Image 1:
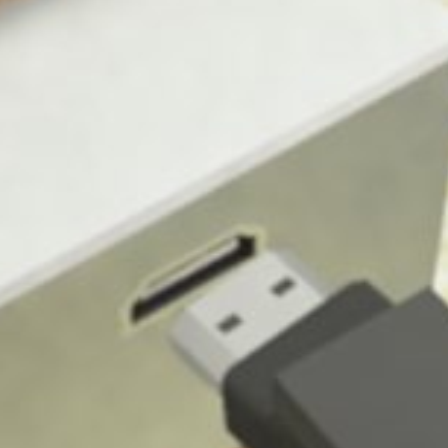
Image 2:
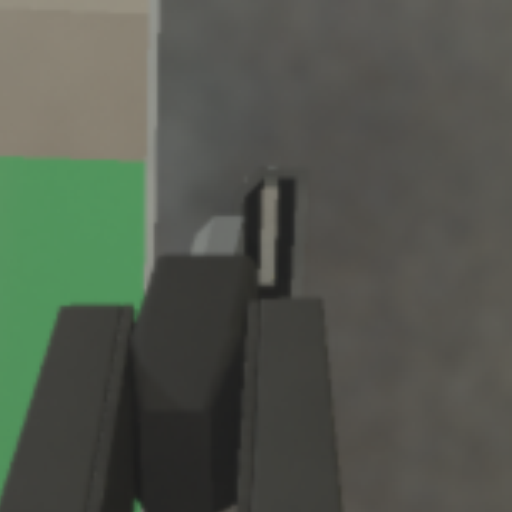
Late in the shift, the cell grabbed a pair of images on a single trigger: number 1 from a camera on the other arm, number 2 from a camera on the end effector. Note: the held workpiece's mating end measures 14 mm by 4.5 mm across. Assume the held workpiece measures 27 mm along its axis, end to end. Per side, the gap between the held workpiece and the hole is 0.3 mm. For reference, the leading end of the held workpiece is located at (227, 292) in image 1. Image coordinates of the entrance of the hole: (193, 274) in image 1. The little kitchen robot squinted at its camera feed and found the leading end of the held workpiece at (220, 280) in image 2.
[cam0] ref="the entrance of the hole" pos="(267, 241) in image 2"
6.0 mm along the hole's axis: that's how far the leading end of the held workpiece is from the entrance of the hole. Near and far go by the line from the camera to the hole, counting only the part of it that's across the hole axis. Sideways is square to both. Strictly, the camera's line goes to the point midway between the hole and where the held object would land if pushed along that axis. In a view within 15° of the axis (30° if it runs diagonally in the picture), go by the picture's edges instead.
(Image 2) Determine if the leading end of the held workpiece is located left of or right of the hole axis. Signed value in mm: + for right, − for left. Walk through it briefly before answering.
Leading end at (220, 280), hole at (267, 241)
Gap along the axis ≈ 6.0 mm
Pushed straight in, it lands at (225, 245)
Its miss has a component of 41.4 px left
Scale that way ≈ 10.19 px/mm
Offset = 41.4 / 10.19 = 4.1 mm
=> -4.1
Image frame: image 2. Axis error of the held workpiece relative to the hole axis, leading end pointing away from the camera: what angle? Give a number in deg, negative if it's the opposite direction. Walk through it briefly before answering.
Leading end at (220, 280)
20 mm back along its center line: (190, 408)
If it were straight, that would be at (201, 421)
The difference has a component of 10.9 px closer to the camera
At about 9.91 px/mm, that's 10.9 / 9.91 = 1.1 mm
Its rear end leans asin(1.1 / 20) = 3° that way, so its leading end points farther from the camera
=> +3
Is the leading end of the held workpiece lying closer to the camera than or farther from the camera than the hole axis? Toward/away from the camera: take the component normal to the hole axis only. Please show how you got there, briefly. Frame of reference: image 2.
Image 2: leading end at (220, 280), hole at (267, 241)
Image 1: leading end at (227, 292), hole at (193, 274)
Let g be the gap along the axis, d the offset away from image 2's camera, and s the offset to the right in image 2
s ≈ -4.1 mm
In image 2 it looks 4.0 mm out along the axis: 0.55 g + 0.84 d + 0.02 s = 4.0
In image 1 it looks 3.2 mm out along the axis: 0.87 g - 0.23 d + 0.44 s = 3.2
Solving: g = 6.0 mm, d = 0.9 mm
=> Farther
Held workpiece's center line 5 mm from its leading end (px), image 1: (263, 325)
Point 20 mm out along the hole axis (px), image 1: (326, 418)
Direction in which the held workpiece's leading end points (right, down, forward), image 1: [-0.58, -0.57, 0.59]
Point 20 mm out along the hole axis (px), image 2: (255, 370)
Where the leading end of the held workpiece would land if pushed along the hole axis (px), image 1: (188, 250)
